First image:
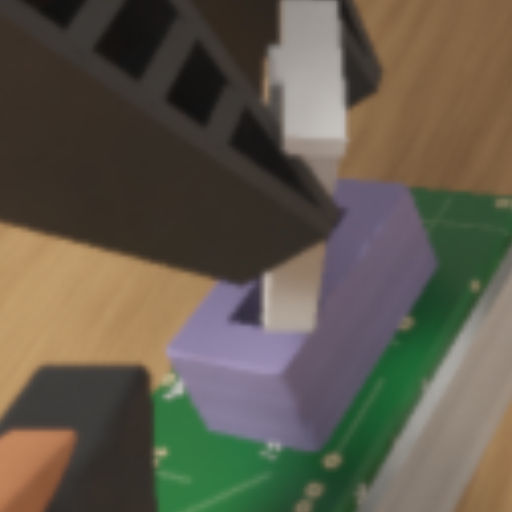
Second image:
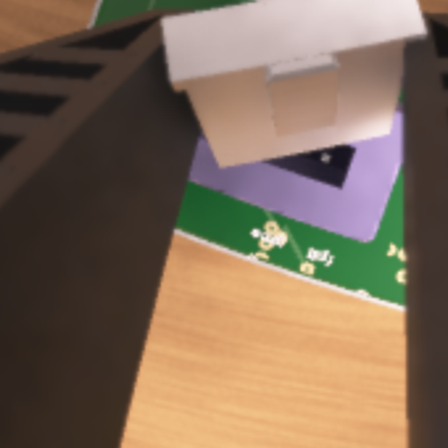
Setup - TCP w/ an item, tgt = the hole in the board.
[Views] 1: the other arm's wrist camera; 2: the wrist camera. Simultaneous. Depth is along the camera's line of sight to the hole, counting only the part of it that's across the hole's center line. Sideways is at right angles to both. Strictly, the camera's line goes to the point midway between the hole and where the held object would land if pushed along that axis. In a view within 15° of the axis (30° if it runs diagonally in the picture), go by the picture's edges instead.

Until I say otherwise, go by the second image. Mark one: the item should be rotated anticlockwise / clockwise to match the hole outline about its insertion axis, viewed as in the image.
clockwise

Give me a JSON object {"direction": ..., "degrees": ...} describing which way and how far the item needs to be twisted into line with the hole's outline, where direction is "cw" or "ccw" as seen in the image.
{"direction": "cw", "degrees": 32.2}

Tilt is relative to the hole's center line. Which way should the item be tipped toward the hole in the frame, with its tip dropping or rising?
rising

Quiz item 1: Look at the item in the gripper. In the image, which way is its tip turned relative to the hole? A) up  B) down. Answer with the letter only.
B

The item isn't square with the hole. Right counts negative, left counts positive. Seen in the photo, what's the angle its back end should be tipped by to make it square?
2.9°

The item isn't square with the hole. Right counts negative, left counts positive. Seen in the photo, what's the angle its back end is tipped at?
-2.9°

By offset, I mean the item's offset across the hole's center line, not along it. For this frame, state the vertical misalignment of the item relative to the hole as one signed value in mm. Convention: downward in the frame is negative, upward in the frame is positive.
+2 mm

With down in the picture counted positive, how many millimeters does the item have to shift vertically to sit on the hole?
2 mm

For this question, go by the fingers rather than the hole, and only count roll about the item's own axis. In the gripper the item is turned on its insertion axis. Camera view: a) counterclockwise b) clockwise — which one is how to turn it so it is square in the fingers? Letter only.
b

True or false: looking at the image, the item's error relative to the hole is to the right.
True

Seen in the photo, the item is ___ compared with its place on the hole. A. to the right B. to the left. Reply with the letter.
A

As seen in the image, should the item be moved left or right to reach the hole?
Left
